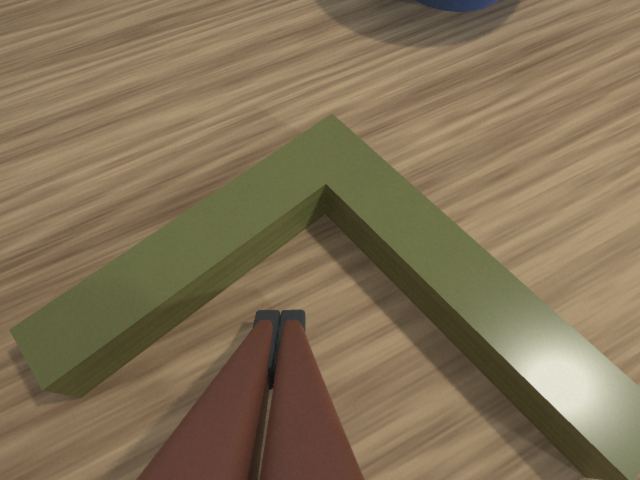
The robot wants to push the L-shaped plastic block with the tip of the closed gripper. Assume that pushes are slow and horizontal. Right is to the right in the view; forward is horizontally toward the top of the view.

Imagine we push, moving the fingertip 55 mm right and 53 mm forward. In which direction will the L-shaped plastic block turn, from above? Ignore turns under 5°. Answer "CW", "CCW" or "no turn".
no turn
